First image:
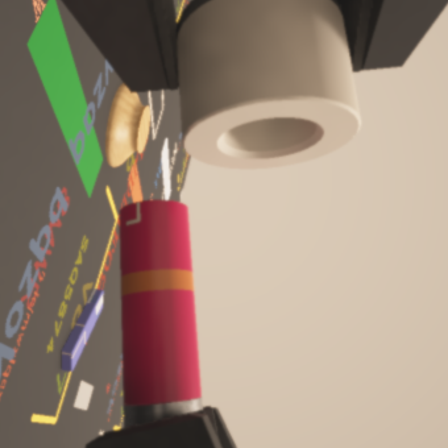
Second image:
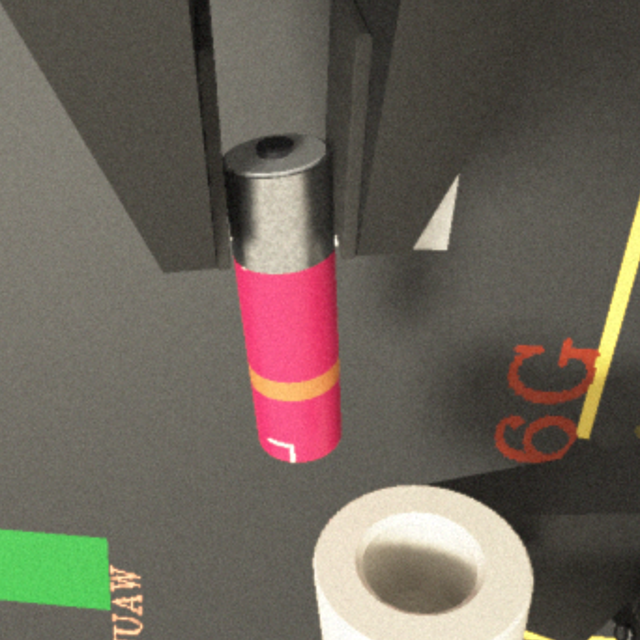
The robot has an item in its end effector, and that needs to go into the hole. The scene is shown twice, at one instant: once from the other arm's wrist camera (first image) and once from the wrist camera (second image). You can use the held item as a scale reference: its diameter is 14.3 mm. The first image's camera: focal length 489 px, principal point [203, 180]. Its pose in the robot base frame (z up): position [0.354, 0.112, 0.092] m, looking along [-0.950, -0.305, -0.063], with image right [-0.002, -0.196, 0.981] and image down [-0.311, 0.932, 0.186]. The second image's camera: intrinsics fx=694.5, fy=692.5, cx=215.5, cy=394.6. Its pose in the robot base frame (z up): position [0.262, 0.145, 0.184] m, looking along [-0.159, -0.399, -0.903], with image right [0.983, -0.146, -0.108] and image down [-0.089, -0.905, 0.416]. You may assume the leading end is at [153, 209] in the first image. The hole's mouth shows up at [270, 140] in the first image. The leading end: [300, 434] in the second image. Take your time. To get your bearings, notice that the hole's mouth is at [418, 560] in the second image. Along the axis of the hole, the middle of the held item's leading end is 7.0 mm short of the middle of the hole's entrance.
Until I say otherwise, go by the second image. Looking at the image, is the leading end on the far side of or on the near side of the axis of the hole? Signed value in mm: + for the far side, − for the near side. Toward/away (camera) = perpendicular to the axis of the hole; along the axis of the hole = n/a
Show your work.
The second image: leading end at [300, 434], hole at [418, 560]
The first image: leading end at [153, 209], hole at [270, 140]
Let g be the gap along the axis, d the offset away from the second image's camera, and s the offset to the right in the second image
s ≈ -17.5 mm
In the second image it looks 19.9 mm out along the axis: 0.61 g + 0.79 d + 0.1 s = 19.9
In the first image it looks 11.2 mm out along the axis: 0.93 g - 0.08 d - 0.37 s = 11.2
Solving: g = 7.0 mm, d = 22.0 mm
=> 22.0
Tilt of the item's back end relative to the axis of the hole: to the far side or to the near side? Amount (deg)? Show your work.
Leading end at [300, 434]
50 mm back along its center line: [275, 152]
If it were straight, that would be at [263, 151]
The difference has a component of 2.3 px to the near side
At about 2.88 px/mm, that's 2.3 / 2.88 = 0.8 mm
Its back end leans asin(0.8 / 50) = 1° that way, so its leading end points to the far side
=> 1° to the near side
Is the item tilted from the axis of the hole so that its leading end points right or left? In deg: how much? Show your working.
Leading end at [300, 434]
50 mm back along its center line: [275, 152]
If it were straight, that would be at [263, 151]
The difference has a component of 12.2 px right
At about 7.79 px/mm, that's 12.2 / 7.79 = 1.6 mm
Its back end leans asin(1.6 / 50) = 2° that way, so its leading end points left
=> 2° left
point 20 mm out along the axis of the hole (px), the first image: [282, 250]
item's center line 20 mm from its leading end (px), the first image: [158, 308]
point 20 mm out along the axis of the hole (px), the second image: [420, 468]
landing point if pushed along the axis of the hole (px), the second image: [303, 462]
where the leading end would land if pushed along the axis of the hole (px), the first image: [152, 177]
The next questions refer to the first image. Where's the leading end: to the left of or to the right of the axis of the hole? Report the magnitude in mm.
23.2 mm left
